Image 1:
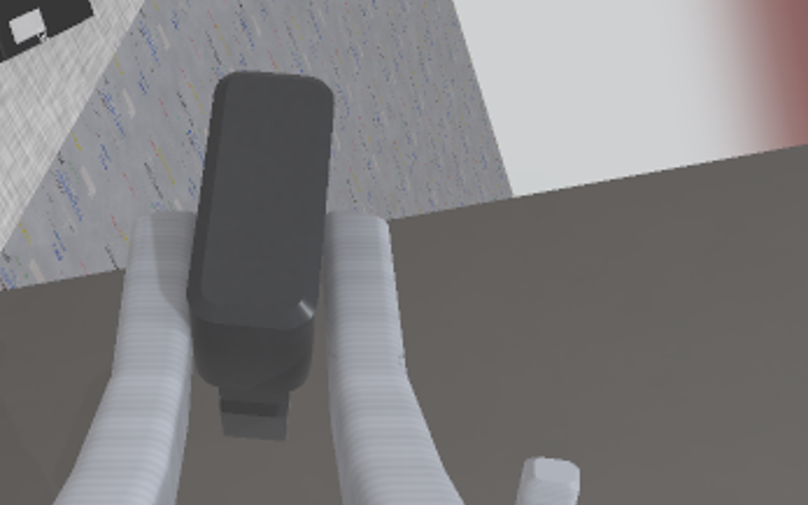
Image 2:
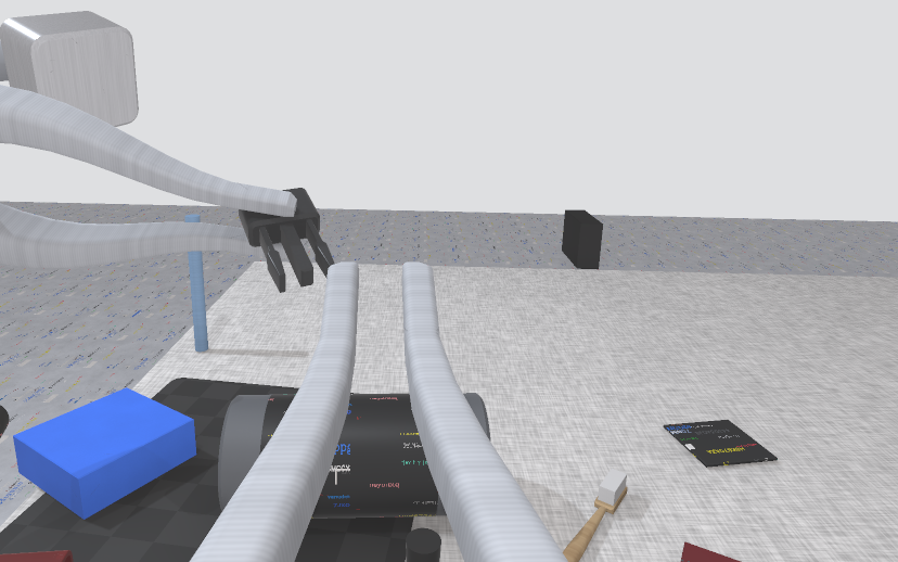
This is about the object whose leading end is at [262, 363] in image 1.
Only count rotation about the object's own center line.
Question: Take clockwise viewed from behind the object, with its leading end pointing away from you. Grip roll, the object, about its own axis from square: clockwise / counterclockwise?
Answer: Clockwise
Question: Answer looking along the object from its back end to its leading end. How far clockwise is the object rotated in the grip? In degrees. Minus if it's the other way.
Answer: 5
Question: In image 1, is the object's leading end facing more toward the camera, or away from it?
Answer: Away
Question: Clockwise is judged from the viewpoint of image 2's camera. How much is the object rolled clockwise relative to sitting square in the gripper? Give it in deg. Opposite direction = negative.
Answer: -5
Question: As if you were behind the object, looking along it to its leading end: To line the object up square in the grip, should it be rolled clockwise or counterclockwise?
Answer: Counterclockwise
